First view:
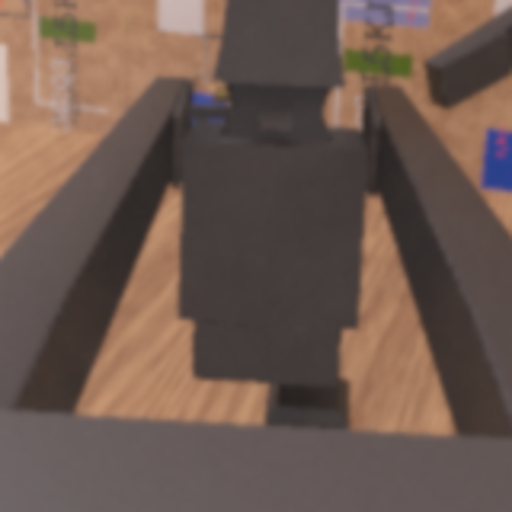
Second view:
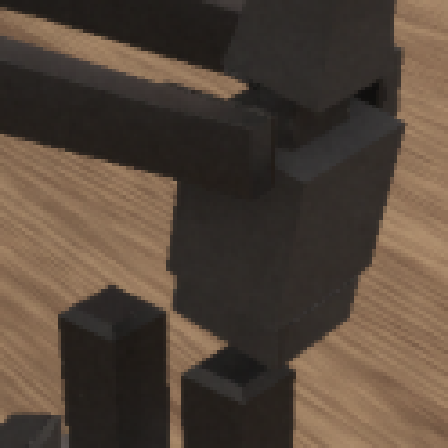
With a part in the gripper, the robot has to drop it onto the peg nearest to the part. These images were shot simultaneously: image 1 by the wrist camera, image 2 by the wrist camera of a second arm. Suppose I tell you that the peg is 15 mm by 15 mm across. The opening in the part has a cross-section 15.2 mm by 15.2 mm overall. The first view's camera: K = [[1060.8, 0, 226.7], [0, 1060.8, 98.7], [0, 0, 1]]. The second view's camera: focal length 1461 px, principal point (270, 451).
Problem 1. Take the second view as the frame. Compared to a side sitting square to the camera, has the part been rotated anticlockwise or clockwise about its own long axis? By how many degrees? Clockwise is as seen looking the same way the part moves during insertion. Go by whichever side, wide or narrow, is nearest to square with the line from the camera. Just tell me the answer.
clockwise, 30 deg

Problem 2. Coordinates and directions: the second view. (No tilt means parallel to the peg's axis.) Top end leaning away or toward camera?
toward

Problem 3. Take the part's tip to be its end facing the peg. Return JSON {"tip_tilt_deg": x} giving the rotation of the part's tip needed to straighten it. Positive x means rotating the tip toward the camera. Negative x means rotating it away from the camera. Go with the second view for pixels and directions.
{"tip_tilt_deg": 6}

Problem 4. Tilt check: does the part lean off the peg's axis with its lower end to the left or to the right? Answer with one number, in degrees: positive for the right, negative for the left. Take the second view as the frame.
-8

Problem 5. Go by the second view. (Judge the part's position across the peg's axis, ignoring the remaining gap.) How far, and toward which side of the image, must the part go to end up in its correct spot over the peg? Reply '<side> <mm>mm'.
left 4.2mm

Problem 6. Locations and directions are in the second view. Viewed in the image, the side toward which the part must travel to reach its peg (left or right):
Left

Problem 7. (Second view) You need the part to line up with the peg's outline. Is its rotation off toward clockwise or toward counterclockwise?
It's off toward counterclockwise.

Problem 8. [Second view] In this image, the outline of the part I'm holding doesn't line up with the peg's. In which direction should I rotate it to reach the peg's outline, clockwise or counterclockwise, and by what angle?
Clockwise, 3°.

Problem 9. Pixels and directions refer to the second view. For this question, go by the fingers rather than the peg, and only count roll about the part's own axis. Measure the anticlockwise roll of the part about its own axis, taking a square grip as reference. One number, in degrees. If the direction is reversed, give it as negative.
0

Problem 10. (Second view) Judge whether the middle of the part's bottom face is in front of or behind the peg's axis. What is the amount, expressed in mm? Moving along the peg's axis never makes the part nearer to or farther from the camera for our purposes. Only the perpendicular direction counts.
behind, 6.8 mm

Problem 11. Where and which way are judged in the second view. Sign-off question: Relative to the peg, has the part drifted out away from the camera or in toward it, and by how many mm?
Out away from the camera, 6.8 mm
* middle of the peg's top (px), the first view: (308, 390)
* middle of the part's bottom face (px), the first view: (266, 356)
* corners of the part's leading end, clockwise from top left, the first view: (201, 329), (332, 336), (339, 388), (190, 380)
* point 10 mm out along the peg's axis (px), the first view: (311, 341)
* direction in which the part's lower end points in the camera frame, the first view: [-0.04, 0.99, 0.13]
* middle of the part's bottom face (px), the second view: (261, 312)
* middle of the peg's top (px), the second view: (238, 363)
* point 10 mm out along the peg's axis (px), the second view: (238, 315)
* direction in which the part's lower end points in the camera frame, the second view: [-0.16, 0.73, 0.66]
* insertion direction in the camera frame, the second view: [-0.02, 0.81, 0.59]
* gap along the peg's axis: 6.8 mm
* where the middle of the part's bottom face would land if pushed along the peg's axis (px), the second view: (261, 343)
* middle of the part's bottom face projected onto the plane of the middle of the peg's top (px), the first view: (264, 390)

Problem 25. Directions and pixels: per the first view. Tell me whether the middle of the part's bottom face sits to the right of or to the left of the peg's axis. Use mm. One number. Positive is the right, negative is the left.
-7.9

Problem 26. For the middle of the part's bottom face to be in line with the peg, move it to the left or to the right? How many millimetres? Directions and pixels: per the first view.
right, 7.9 mm
